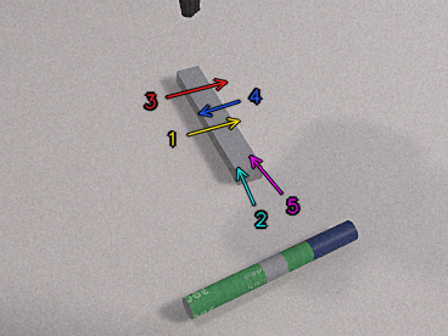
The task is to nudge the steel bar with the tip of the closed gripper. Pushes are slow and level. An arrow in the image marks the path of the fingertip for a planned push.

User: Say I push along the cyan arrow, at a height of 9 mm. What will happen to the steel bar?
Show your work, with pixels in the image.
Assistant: The push goes from (254, 204) to (238, 168).
In the image, it goes mostly up.
The center of mass is at (216, 121).
The push's line passes through the center of mass.
Pushing up, through the center of mass, slides it with almost no turn.
Answer: It slides along with almost no turn.
